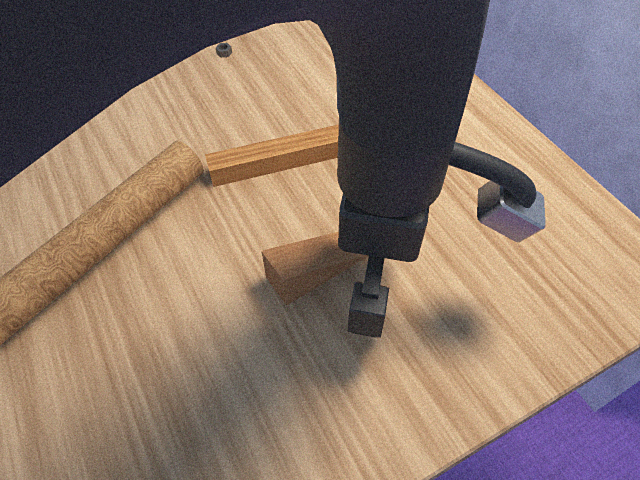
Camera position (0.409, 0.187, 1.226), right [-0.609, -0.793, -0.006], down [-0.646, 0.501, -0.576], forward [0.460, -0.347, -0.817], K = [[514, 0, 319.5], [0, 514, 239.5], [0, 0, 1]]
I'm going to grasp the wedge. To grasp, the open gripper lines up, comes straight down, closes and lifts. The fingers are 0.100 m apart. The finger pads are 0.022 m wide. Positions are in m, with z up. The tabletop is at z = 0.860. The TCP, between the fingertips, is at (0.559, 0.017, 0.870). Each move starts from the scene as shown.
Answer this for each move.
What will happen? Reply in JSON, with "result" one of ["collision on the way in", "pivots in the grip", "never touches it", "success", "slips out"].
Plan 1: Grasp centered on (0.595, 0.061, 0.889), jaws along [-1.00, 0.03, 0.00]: {"result": "slips out"}
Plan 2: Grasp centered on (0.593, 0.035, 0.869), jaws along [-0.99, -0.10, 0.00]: {"result": "success"}
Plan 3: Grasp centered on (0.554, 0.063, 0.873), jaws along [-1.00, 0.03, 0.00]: {"result": "collision on the way in"}
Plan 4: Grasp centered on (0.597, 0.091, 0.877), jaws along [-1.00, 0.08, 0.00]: {"result": "success"}
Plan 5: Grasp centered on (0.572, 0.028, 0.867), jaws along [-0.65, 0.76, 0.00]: {"result": "slips out"}
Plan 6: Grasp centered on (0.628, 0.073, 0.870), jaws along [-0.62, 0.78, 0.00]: {"result": "slips out"}
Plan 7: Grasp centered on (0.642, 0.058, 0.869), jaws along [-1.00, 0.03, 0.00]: {"result": "collision on the way in"}
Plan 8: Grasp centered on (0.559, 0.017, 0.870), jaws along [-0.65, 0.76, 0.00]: {"result": "never touches it"}
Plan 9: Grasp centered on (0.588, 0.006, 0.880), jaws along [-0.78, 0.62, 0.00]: {"result": "never touches it"}
